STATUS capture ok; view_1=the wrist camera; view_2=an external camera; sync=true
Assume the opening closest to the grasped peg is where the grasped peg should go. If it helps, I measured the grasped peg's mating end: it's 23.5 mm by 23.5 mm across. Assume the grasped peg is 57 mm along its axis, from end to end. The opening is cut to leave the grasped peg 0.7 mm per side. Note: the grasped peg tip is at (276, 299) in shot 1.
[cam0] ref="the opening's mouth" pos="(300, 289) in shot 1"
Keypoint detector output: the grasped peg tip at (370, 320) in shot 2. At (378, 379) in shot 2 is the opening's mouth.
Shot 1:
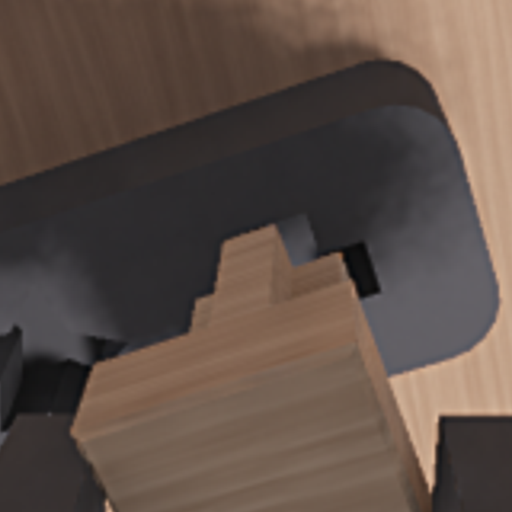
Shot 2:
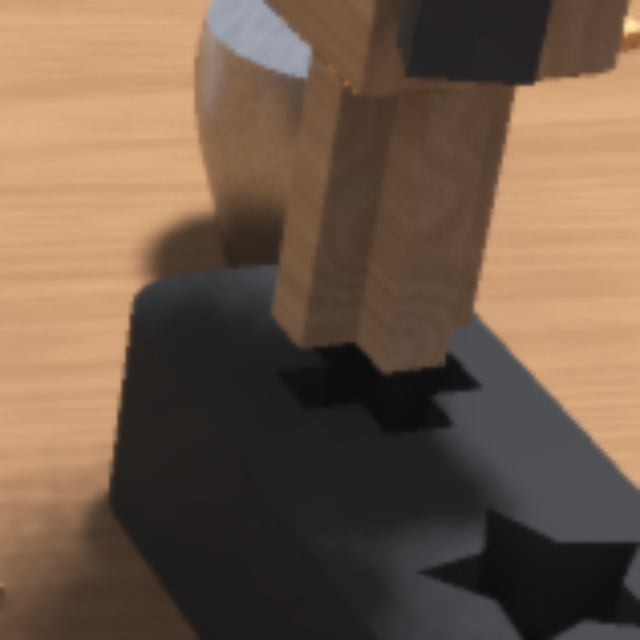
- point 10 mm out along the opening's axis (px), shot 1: (301, 315)
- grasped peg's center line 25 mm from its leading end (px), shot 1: (272, 376)
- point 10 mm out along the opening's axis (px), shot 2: (390, 310)
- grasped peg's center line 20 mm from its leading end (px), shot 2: (395, 176)
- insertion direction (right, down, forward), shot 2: [-0.07, 0.83, 0.56]
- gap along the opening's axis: 11 mm
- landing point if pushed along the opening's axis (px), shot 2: (358, 394)
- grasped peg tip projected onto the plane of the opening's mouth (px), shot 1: (277, 272)

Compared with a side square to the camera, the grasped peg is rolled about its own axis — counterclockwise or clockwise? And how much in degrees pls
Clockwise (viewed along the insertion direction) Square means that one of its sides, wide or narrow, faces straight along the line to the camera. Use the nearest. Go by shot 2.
31.6° counterclockwise

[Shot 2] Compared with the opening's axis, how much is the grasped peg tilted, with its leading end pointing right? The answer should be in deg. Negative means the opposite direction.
-0.1

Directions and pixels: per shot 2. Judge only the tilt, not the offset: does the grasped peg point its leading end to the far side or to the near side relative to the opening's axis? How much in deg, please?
0.9° to the far side

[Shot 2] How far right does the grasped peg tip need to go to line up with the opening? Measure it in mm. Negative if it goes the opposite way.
2

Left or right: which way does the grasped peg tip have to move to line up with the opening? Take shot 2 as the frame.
right

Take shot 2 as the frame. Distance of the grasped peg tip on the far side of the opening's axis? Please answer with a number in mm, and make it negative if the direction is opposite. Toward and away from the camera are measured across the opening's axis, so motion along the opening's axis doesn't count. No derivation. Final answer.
-4

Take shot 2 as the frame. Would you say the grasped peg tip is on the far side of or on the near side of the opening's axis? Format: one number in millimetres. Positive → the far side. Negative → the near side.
-4

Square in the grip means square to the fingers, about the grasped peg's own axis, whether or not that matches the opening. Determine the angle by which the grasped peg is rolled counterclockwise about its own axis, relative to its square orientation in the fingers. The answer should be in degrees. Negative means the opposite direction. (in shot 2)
20.7
